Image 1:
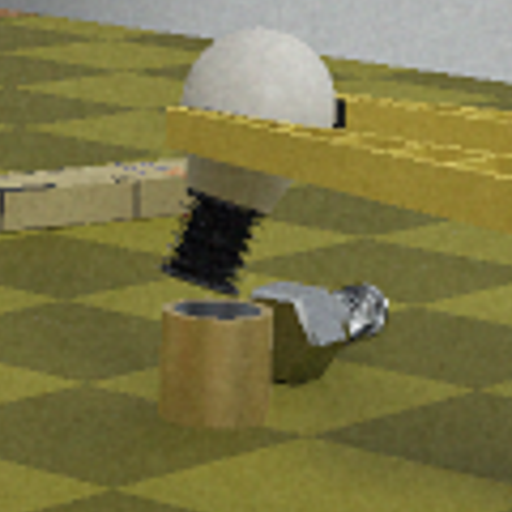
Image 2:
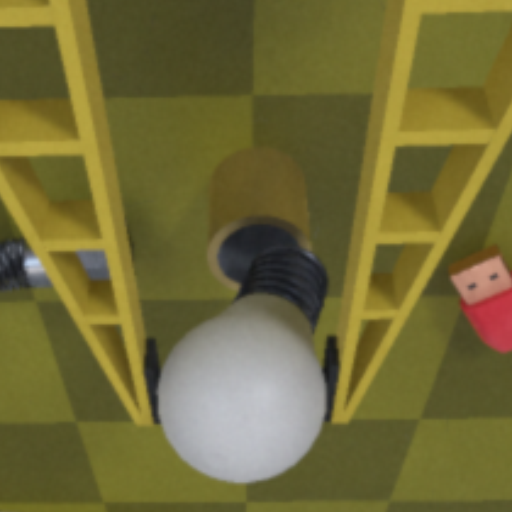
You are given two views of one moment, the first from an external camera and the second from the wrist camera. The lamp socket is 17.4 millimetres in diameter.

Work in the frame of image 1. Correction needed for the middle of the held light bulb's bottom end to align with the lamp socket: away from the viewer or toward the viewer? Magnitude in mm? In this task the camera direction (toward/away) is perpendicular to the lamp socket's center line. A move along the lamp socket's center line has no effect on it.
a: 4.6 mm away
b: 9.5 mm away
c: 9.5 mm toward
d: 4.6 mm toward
a
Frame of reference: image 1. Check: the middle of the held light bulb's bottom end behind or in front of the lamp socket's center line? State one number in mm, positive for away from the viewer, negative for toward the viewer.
-4.6
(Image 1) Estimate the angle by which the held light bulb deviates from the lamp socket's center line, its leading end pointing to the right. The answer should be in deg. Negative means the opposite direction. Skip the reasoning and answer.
-16.3
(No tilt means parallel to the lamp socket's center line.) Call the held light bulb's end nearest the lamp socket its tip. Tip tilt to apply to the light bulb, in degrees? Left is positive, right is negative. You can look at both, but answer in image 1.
-16.3°
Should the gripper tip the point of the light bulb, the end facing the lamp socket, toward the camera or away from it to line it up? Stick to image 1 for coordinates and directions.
Away from it
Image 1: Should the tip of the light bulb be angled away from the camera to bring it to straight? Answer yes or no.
yes
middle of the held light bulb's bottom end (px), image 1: (198, 284)
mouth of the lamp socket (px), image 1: (218, 309)
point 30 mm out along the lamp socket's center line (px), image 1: (224, 155)
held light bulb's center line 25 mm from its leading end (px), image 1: (240, 159)
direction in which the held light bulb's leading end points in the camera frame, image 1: [-0.32, 0.94, 0.13]
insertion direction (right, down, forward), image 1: [-0.03, 0.96, 0.27]
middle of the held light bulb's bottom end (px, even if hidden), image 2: (289, 277)
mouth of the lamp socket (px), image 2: (259, 257)
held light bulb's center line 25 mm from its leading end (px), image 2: (257, 358)
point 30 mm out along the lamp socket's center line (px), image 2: (262, 371)
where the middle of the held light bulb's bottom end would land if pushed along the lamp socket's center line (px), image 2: (288, 257)
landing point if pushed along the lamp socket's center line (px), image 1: (197, 313)
